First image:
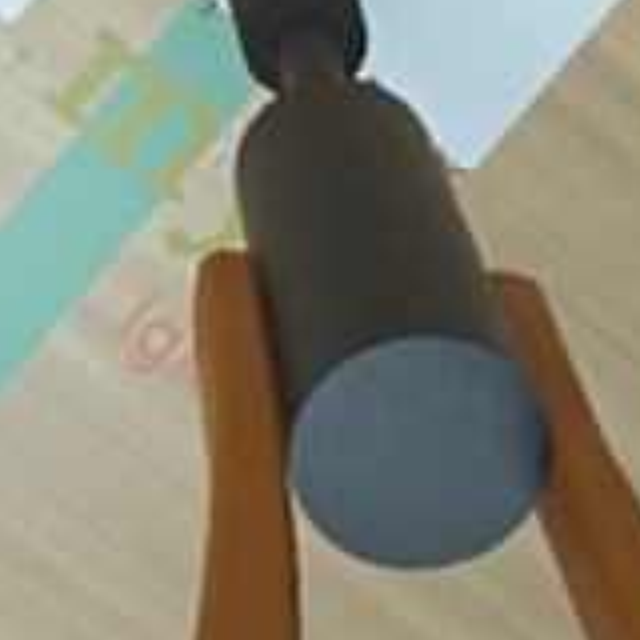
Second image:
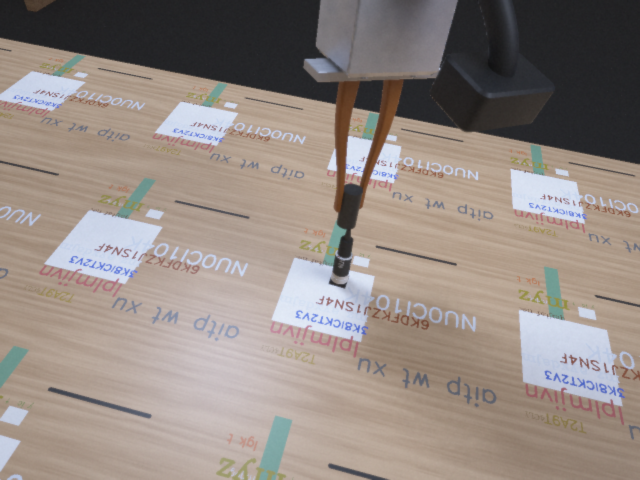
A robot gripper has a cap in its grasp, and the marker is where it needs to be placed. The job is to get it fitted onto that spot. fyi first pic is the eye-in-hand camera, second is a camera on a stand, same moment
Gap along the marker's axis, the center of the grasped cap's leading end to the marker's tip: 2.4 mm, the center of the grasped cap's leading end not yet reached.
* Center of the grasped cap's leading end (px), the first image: (333, 169)
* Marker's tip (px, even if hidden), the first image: (321, 104)
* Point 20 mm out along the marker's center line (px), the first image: (363, 257)
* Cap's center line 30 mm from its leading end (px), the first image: (413, 430)
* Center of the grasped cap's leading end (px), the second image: (346, 223)
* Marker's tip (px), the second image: (349, 229)
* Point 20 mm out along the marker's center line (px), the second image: (353, 207)
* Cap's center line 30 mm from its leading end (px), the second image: (352, 191)
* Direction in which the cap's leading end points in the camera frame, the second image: [-0.12, 0.76, 0.64]
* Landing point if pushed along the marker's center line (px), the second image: (345, 226)
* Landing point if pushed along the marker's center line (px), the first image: (329, 152)

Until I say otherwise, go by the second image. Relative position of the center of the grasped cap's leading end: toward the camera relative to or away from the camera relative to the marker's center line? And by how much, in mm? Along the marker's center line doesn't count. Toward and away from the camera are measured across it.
Away, 2.8 mm

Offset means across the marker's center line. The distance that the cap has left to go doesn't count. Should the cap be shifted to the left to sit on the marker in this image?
No

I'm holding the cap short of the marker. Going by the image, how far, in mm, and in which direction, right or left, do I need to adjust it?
3.0 mm, right

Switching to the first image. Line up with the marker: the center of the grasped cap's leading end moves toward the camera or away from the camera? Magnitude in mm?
Toward, 4.1 mm

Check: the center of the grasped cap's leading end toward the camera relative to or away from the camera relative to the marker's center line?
Away
